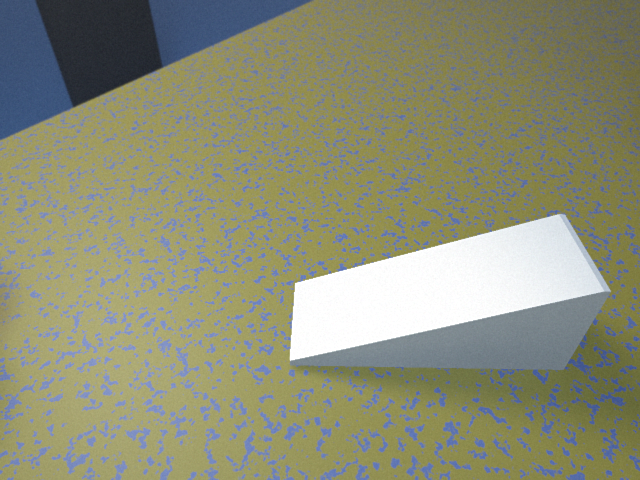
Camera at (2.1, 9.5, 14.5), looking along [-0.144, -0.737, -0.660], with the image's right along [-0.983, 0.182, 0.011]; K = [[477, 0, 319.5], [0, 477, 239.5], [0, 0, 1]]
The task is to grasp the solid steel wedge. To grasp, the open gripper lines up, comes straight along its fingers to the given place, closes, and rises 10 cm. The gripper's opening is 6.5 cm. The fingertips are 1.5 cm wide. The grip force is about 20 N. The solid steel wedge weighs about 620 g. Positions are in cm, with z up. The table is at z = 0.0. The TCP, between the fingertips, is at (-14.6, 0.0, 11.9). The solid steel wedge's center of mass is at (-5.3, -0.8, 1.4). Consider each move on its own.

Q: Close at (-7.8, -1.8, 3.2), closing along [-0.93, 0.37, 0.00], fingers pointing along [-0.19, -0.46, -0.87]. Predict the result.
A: It slips out of the fingers as they lift.

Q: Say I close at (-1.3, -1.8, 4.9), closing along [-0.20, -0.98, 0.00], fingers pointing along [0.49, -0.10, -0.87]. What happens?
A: The fingers miss it, and close on air.

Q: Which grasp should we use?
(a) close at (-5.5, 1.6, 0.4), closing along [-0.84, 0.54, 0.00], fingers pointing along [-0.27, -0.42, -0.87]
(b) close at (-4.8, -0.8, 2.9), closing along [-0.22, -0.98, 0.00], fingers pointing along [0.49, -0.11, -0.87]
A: (b)

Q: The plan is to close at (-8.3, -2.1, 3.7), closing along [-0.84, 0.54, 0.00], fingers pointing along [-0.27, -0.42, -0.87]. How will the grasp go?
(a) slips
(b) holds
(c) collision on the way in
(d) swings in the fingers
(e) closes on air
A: a

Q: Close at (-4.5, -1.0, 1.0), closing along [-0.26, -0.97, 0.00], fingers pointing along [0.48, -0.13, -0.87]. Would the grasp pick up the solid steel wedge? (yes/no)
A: yes
